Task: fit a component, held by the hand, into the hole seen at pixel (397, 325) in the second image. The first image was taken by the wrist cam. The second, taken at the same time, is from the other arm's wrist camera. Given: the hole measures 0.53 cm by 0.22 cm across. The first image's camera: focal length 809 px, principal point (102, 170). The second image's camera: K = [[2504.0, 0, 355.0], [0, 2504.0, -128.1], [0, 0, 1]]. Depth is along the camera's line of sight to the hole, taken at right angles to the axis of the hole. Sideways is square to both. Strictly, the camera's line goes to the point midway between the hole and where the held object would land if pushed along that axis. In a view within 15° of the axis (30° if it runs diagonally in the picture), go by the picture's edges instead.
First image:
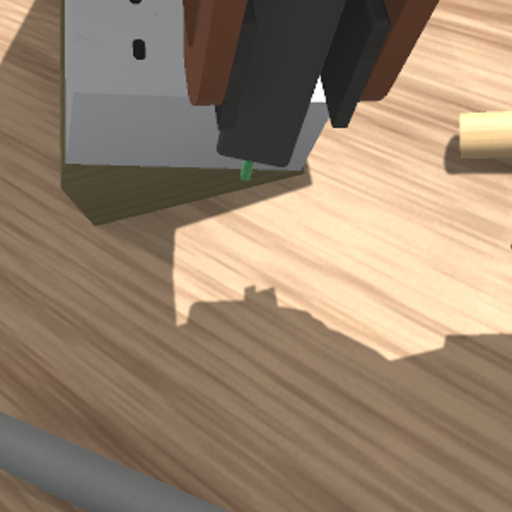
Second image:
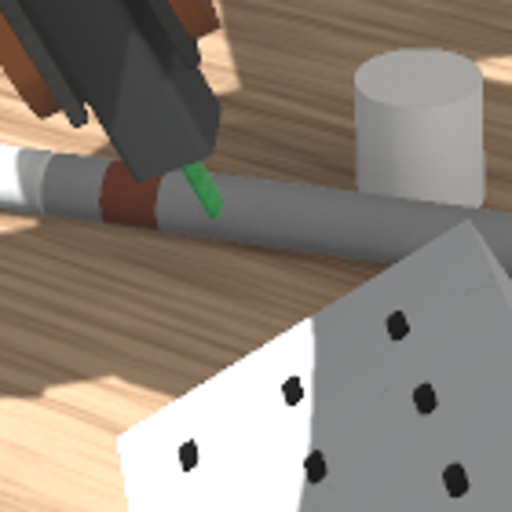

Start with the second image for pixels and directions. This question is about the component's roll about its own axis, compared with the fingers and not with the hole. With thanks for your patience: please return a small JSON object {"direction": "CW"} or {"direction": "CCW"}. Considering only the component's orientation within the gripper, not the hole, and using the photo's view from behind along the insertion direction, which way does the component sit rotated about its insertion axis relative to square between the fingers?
{"direction": "CW"}
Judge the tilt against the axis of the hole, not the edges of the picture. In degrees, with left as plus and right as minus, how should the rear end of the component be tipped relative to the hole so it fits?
+5°
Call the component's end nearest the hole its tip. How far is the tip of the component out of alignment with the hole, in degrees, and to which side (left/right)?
5 degrees, left
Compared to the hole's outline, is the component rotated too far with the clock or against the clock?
with
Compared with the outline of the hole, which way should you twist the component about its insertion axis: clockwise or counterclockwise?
Twist it counterclockwise.
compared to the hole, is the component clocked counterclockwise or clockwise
clockwise
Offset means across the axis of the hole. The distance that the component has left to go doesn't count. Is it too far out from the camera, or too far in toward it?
Too far out from the camera, 35 mm.
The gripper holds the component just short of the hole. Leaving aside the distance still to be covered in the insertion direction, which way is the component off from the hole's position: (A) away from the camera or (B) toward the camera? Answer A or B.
A
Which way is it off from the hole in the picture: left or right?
Left
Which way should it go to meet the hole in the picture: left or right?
Right
